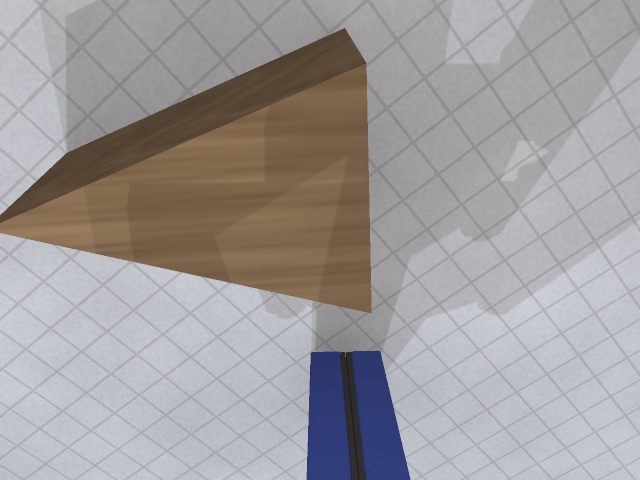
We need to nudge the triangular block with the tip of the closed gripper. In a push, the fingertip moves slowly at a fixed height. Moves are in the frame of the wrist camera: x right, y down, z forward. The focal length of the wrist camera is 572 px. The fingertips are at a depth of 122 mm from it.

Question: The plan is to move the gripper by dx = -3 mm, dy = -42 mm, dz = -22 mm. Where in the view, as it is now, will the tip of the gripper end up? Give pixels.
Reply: (330, 174)

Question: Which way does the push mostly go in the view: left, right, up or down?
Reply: up

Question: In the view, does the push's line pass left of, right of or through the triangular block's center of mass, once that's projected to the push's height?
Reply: Right of it

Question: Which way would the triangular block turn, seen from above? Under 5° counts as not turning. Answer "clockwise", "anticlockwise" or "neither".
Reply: anticlockwise
